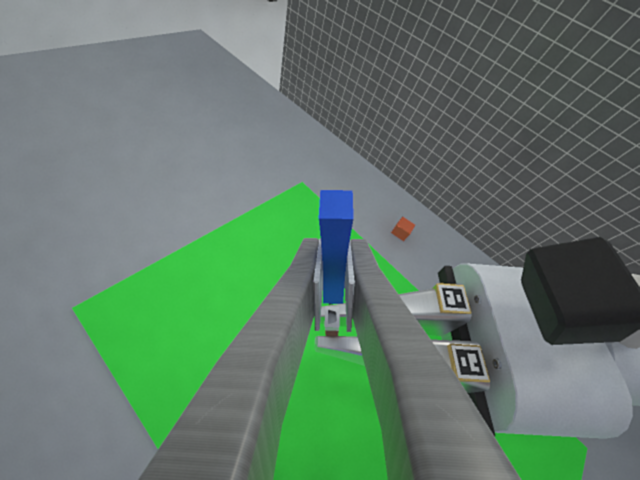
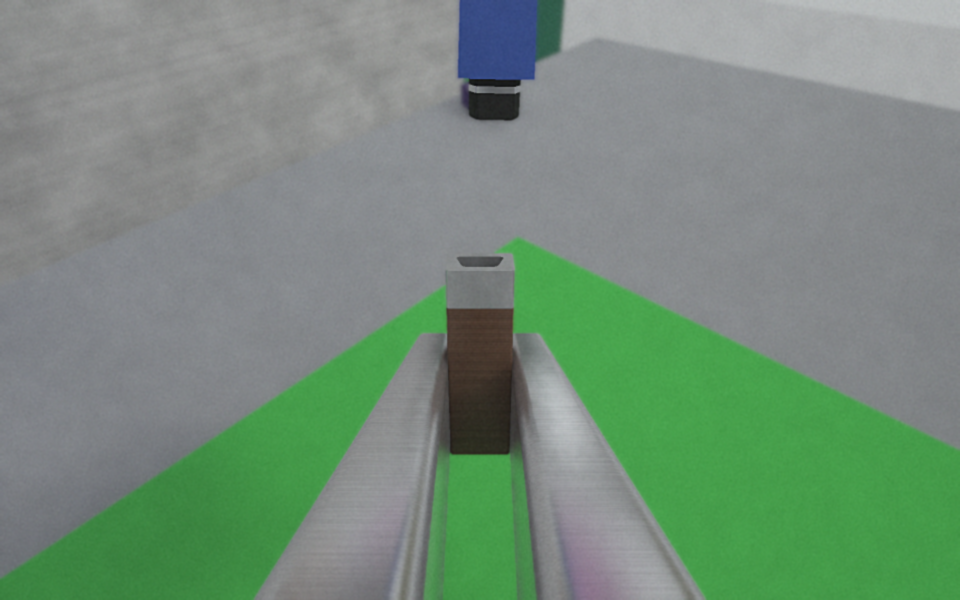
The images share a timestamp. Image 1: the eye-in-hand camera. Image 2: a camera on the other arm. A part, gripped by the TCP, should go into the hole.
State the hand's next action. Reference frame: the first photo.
Move the part 1.9 mm nearer to the camera. Then slide it straight in.
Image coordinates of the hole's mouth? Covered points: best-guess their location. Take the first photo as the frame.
(332, 316)
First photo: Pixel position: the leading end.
(333, 297)
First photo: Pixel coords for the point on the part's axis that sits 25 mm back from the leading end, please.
(334, 271)
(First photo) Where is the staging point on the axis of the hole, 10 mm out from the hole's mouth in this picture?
(332, 310)
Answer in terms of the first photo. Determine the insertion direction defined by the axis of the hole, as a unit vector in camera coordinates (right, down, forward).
[0.04, 0.55, 0.83]
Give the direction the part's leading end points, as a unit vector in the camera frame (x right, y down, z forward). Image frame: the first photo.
[0.03, 0.57, 0.82]
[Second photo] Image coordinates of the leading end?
(494, 118)
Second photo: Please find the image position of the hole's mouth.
(480, 261)
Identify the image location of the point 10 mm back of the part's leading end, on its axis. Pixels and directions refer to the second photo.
(496, 38)
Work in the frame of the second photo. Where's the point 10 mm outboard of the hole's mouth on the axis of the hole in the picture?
(480, 198)
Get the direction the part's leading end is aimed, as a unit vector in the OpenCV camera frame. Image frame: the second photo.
[-0.02, 0.90, 0.44]
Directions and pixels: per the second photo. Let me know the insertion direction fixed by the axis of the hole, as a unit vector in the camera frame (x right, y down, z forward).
[0.00, 0.90, 0.43]
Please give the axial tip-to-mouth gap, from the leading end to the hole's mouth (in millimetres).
21.4
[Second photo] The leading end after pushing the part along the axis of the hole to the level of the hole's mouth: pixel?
(492, 262)
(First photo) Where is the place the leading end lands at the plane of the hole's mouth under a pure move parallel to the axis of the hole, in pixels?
(332, 313)
